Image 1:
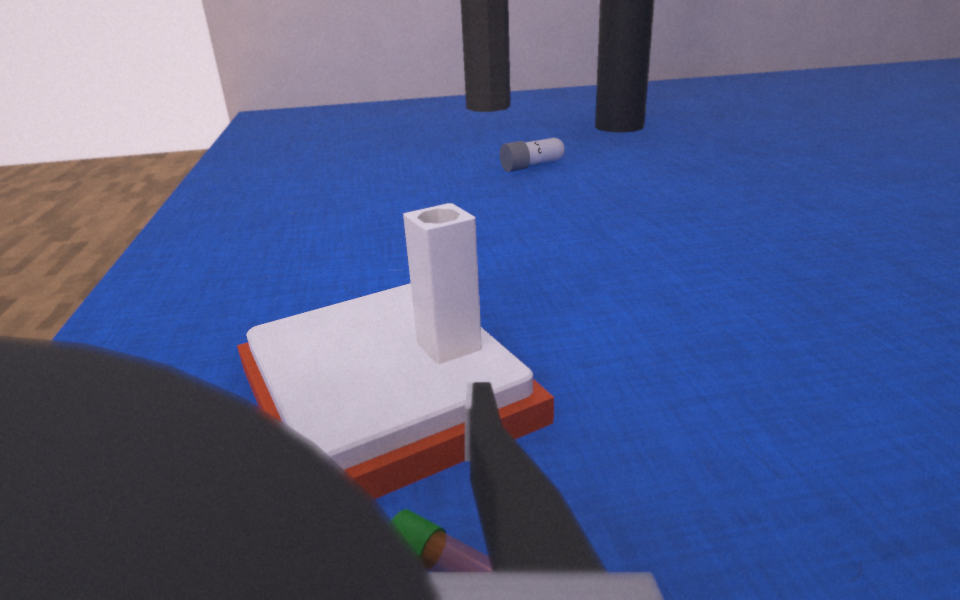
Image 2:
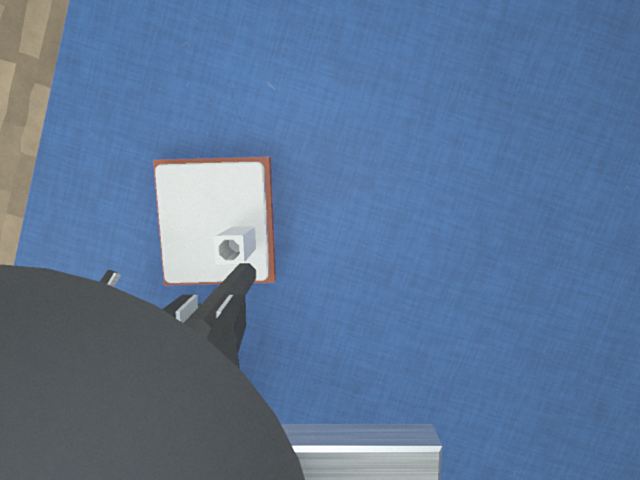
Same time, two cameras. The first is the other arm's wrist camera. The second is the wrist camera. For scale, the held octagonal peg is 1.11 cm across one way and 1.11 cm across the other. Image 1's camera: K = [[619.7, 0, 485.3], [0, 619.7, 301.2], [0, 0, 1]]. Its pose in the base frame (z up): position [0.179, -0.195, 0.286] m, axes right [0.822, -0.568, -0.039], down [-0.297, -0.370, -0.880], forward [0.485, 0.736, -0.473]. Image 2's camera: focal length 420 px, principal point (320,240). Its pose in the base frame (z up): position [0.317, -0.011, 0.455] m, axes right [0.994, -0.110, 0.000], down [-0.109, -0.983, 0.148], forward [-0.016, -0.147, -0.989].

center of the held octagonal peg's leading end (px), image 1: (488,107)
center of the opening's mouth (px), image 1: (438,215)
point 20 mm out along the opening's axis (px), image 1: (433,147)
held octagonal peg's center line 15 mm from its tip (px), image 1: (486,47)
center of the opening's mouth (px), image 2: (229,249)
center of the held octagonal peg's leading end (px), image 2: (245,273)
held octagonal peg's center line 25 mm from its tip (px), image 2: (234,286)
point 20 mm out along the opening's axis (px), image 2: (220,256)
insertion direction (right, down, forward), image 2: [0.00, -0.15, 0.99]
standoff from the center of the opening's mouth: 29.8 mm
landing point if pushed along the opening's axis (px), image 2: (254,261)
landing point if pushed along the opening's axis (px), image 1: (492,213)
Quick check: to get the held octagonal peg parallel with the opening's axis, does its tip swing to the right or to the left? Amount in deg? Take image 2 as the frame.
0°
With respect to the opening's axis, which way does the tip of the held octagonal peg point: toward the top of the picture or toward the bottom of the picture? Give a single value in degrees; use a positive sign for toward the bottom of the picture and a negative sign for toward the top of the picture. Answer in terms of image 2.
0
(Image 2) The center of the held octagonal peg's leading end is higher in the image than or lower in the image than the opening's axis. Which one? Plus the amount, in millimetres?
lower, 6.7 mm
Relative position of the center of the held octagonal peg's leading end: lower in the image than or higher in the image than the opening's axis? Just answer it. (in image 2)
lower
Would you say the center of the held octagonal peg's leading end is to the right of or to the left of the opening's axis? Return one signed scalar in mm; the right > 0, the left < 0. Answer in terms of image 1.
15.6
